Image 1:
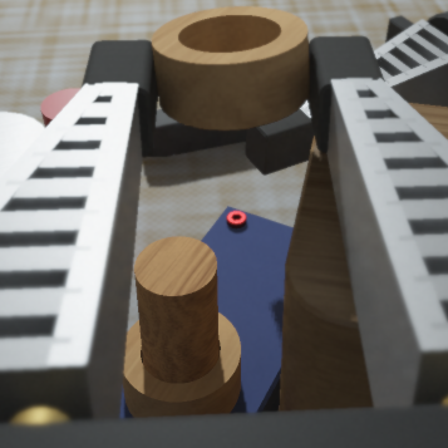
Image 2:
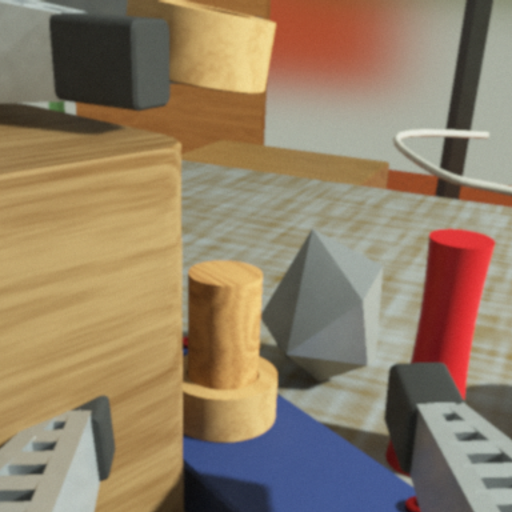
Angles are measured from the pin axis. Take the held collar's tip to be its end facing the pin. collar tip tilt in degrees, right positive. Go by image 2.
-7.8

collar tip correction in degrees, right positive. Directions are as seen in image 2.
7.8

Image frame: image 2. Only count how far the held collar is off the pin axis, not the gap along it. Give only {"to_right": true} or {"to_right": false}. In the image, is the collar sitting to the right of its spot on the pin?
{"to_right": false}

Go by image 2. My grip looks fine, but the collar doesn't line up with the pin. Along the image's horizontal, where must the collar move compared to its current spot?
To the right of it.

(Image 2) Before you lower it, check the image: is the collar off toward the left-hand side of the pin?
Yes

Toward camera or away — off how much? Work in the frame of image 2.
9 mm toward the camera.

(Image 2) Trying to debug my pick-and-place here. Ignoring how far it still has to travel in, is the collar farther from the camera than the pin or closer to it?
Closer

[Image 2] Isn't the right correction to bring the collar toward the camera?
No
